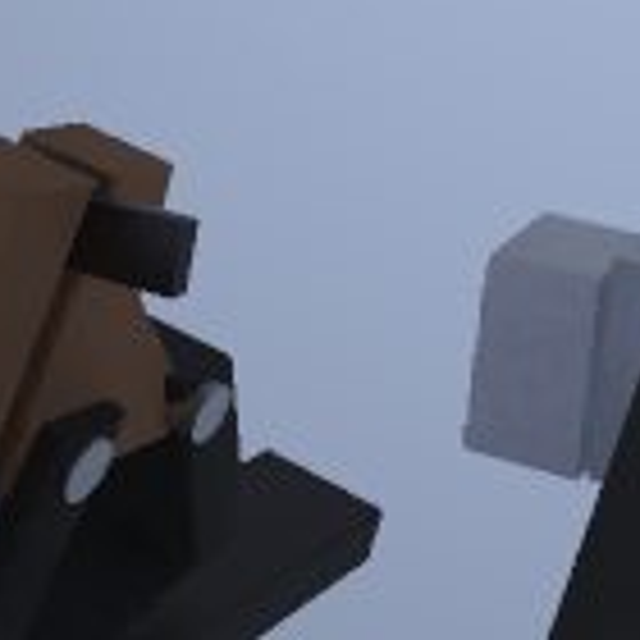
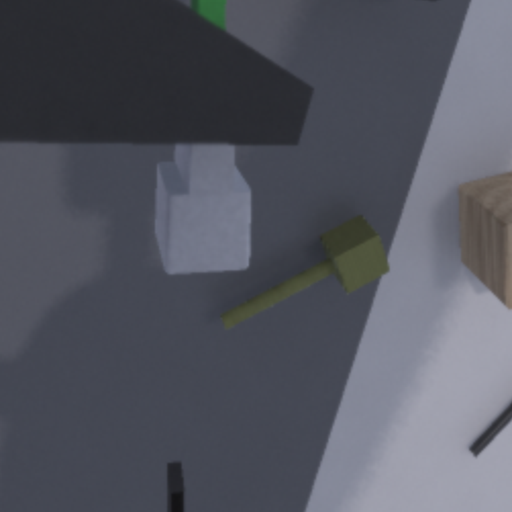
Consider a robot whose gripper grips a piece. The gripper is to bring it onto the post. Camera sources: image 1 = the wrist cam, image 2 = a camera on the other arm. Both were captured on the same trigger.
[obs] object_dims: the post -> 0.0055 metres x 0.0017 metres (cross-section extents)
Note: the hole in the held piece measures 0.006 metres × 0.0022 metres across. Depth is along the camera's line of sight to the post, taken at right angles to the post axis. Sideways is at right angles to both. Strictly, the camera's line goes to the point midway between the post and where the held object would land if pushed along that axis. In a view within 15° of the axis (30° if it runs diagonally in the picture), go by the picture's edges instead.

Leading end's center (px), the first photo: (504, 324)
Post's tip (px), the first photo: (185, 258)
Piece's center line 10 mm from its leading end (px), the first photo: (632, 357)
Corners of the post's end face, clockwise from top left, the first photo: (183, 224), (199, 217), (186, 293), (170, 300)
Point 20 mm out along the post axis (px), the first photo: (413, 322)
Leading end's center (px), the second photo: (199, 250)
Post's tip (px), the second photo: (175, 476)
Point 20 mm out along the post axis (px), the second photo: (174, 302)
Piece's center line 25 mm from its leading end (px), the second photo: (206, 37)
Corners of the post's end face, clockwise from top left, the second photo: (166, 463), (181, 461), (184, 491), (169, 493)
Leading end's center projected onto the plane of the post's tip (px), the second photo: (201, 472)
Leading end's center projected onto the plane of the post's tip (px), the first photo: (212, 244)
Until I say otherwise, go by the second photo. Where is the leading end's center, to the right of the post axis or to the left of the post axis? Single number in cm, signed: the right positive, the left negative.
+0.3
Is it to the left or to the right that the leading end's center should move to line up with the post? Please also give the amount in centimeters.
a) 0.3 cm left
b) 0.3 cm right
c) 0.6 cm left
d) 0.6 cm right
a
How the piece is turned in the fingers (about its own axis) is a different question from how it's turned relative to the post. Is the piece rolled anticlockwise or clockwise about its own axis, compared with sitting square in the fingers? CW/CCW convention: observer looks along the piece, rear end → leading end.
Clockwise
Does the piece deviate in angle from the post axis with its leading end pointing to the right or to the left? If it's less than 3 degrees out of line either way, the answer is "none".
none
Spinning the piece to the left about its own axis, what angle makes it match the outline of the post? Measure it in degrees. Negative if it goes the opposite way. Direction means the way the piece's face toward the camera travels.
+3
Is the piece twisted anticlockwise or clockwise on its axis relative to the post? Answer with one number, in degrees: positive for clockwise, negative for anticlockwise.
-3
